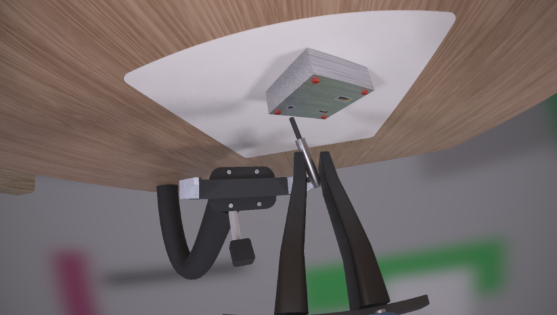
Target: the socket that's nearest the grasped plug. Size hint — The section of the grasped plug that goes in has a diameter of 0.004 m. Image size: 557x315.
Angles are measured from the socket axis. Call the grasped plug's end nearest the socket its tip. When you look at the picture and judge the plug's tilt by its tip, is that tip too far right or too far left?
The tip is too far left.

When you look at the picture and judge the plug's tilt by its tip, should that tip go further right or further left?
The tip should go further right.

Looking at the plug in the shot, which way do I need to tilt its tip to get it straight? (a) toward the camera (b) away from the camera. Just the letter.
b

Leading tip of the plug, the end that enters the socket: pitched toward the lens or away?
Toward the lens

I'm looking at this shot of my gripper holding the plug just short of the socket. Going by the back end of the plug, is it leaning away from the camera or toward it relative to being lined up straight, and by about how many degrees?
Away from the camera, 6°
